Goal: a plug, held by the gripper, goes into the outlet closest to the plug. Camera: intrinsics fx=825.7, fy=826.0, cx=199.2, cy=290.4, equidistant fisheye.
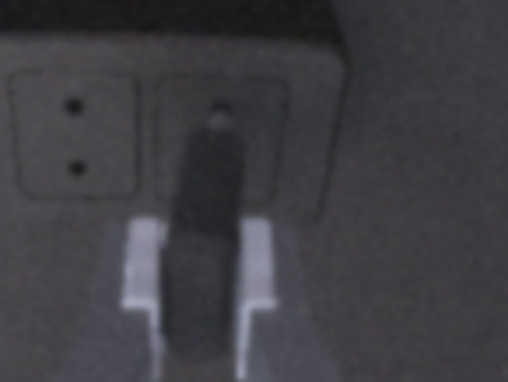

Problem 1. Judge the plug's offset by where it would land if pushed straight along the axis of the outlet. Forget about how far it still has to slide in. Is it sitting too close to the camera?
Yes
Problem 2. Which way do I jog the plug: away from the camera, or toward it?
away
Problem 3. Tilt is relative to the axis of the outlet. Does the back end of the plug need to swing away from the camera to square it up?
Yes
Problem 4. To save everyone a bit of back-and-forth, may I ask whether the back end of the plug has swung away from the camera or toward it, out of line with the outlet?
Toward
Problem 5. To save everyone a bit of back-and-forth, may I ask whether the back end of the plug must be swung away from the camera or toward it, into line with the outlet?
Away
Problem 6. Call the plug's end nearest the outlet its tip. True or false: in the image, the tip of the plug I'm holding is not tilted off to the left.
True
